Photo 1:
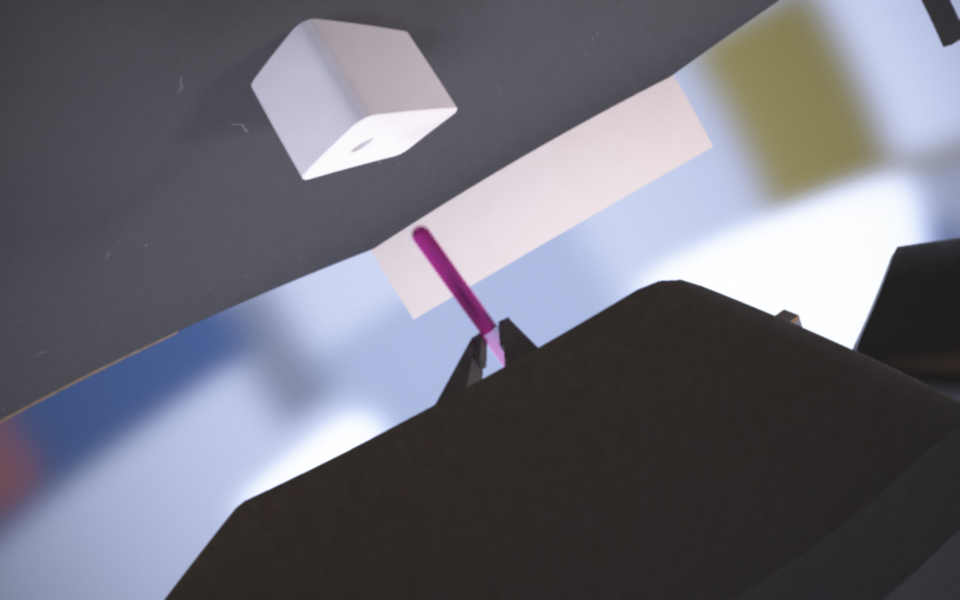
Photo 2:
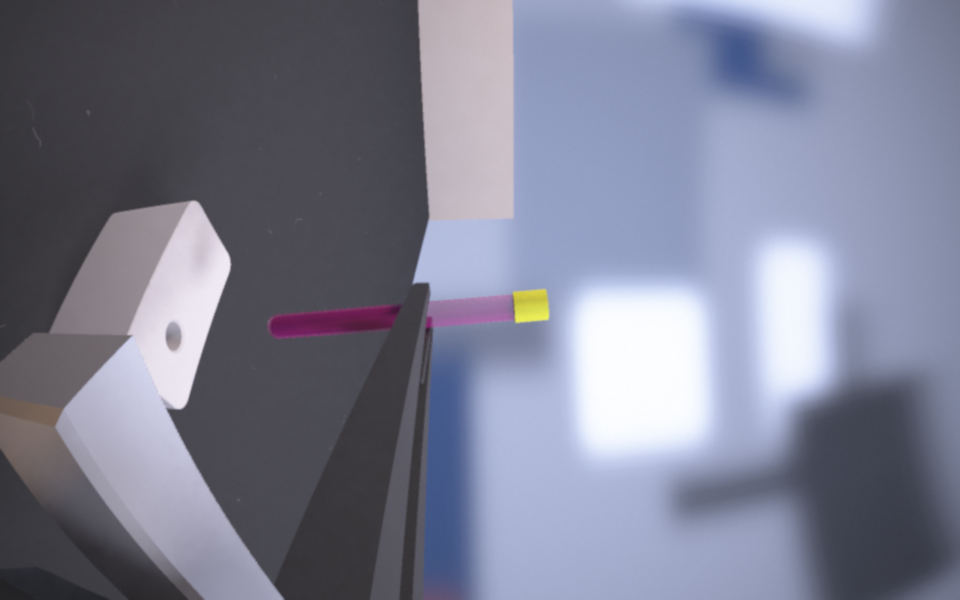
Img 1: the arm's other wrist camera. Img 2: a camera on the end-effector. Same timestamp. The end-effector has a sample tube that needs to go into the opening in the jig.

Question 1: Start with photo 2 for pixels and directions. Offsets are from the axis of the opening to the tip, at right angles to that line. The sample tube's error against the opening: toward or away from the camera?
Away
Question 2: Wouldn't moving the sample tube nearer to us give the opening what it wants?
Yes
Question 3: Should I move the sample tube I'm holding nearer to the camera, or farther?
I should move it nearer.
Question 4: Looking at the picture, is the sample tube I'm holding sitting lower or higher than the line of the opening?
higher
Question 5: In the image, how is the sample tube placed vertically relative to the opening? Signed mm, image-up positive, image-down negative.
+3.3 mm
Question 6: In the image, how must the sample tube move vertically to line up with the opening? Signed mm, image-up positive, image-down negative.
-3.3 mm
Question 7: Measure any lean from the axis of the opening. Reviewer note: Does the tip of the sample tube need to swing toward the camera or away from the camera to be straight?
The tip needs to swing 2° toward the camera.
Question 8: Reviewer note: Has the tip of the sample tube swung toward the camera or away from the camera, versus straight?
The tip has swung 2° away from the camera.
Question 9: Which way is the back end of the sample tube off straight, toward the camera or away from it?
Toward the camera, by 2°.
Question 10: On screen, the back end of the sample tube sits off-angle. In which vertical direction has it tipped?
Up
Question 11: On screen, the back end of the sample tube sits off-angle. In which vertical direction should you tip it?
Down
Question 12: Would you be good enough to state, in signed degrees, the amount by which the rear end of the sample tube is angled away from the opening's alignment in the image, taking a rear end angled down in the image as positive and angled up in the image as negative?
-3°
